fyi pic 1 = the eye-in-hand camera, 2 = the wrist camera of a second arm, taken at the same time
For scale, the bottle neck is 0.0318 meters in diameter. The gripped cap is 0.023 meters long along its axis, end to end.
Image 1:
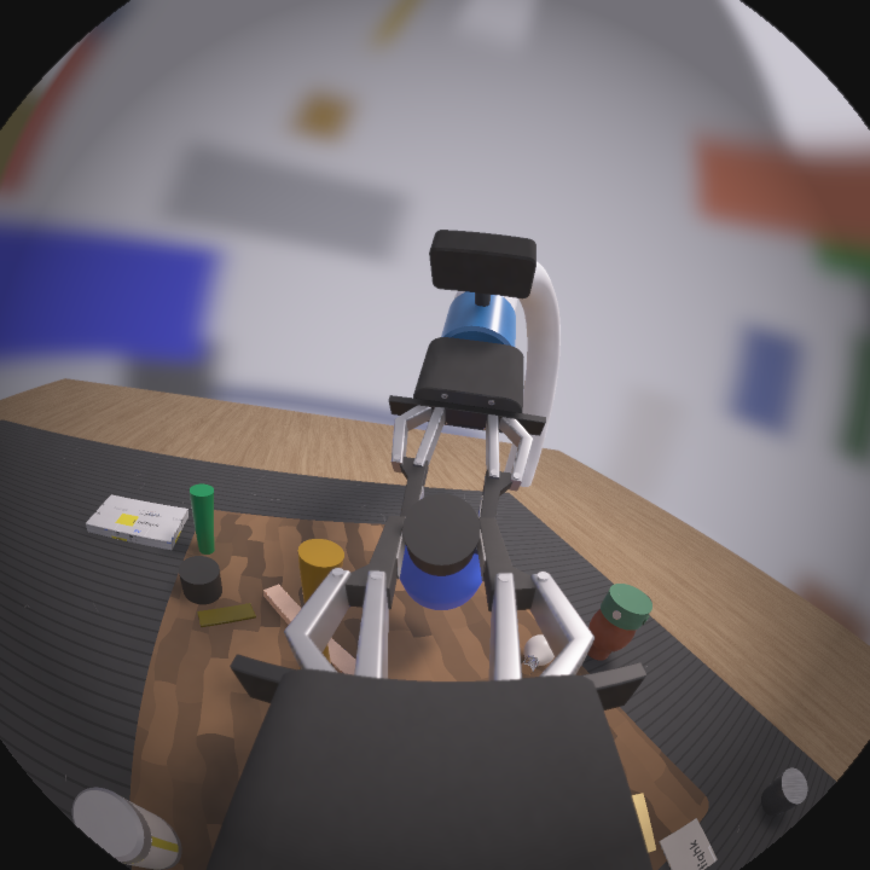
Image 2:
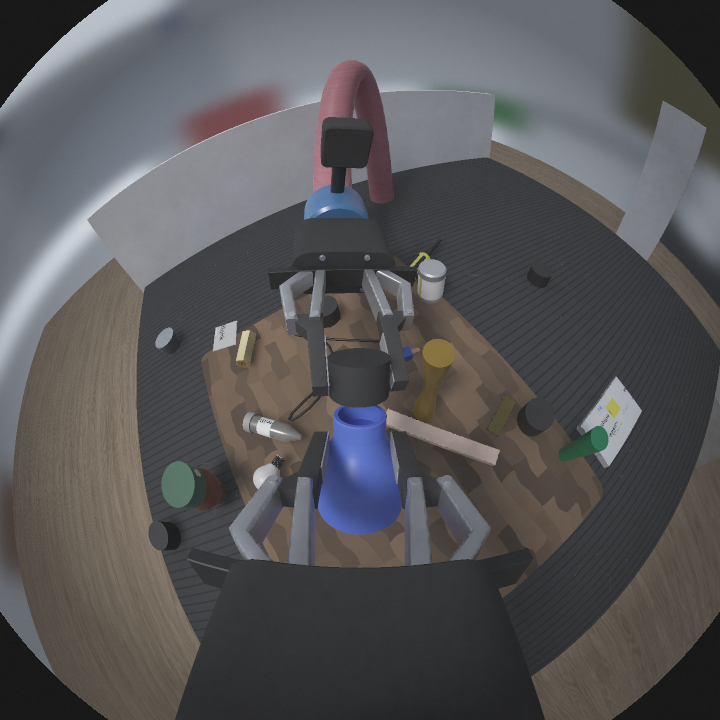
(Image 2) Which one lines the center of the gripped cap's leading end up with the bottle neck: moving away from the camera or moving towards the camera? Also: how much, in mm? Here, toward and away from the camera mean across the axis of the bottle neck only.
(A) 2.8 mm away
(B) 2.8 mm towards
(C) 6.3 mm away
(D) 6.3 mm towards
D
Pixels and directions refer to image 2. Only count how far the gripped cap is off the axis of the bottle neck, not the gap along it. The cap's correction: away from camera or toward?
Toward the camera.
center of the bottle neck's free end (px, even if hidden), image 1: [442, 538]
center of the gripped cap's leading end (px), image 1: [441, 543]
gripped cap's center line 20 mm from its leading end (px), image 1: [441, 530]
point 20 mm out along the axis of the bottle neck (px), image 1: [442, 525]
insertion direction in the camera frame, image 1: [0.01, 0.60, 0.80]
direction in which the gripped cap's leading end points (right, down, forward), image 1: [0.00, 0.60, 0.80]
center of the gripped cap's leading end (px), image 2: [359, 393]
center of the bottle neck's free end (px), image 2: [360, 413]
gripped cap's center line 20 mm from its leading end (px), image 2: [358, 361]
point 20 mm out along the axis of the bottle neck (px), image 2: [360, 382]
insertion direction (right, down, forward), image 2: [0.00, 0.95, 0.32]
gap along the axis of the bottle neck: 10.3 mm
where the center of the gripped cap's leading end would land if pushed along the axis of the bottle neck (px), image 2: [359, 408]
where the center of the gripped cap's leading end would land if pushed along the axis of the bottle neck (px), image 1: [441, 549]
